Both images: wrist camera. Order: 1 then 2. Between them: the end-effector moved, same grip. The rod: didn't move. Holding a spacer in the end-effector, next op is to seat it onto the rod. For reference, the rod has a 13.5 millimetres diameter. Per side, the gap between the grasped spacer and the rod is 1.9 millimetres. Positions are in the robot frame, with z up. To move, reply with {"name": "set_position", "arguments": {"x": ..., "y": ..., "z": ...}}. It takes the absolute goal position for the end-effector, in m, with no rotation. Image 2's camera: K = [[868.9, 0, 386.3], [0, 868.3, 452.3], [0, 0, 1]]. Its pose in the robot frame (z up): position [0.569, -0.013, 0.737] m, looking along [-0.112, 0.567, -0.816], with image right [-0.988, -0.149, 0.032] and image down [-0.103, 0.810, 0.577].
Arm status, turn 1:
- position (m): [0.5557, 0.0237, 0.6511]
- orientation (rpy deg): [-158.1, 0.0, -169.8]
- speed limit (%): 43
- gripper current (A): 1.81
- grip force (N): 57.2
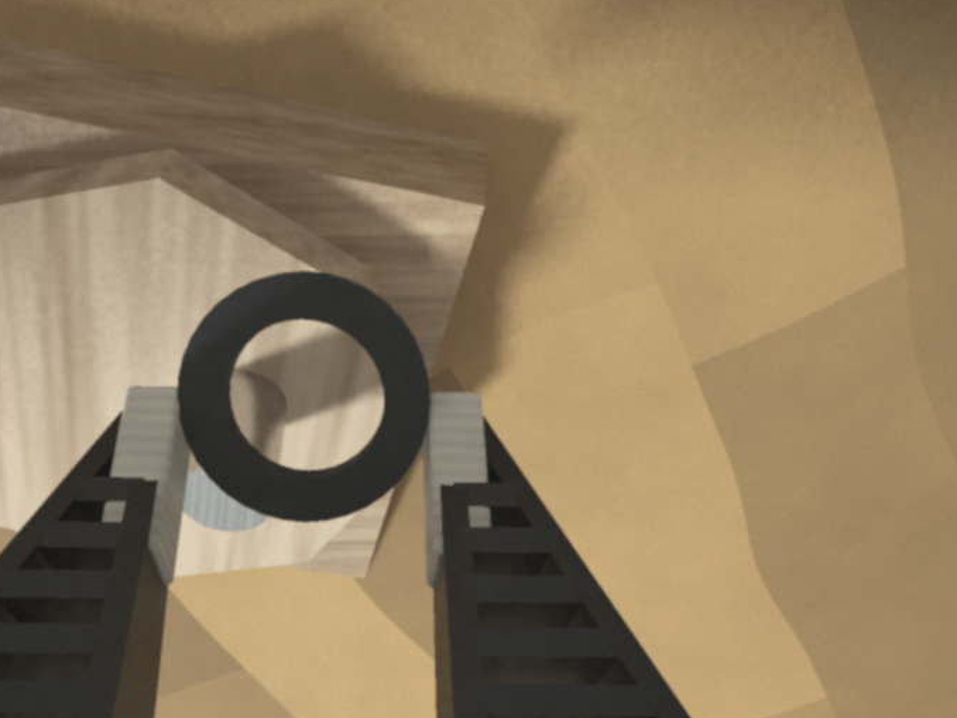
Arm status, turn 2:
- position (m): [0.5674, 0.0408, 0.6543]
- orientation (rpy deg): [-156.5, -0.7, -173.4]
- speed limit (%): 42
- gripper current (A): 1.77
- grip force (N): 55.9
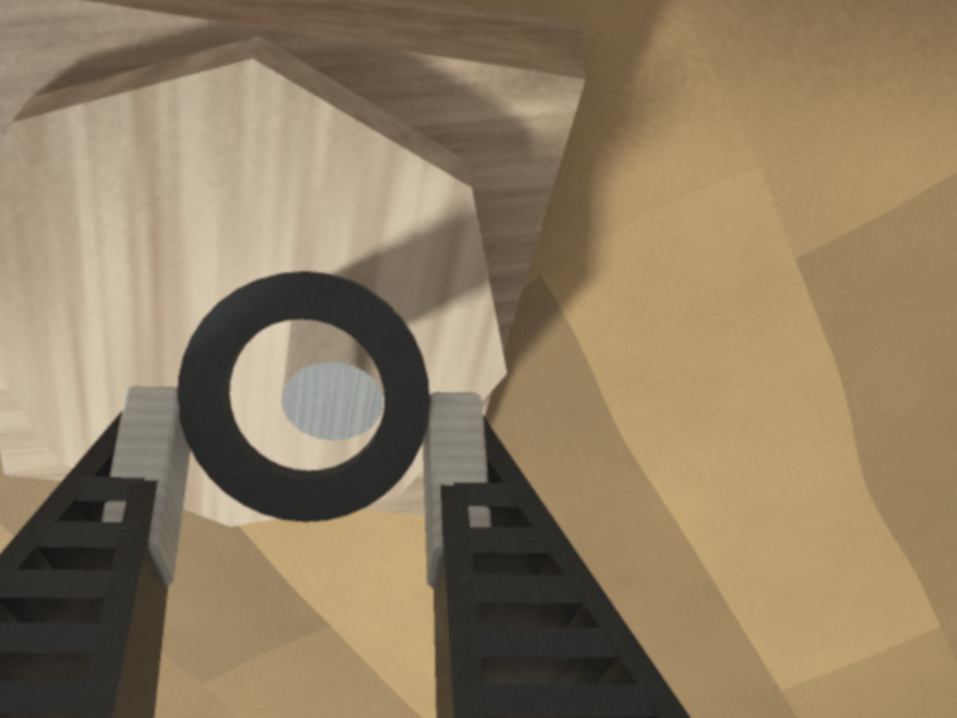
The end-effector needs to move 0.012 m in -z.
{"name": "set_position", "arguments": {"x": 0.5674, "y": 0.0408, "z": 0.6423}}

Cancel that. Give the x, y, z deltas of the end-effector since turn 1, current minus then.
[0.0117, 0.0171, 0.0032]

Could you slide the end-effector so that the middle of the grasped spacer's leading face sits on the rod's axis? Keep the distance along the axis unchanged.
{"name": "set_position", "arguments": {"x": 0.5637, "y": 0.0529, "z": 0.6527}}
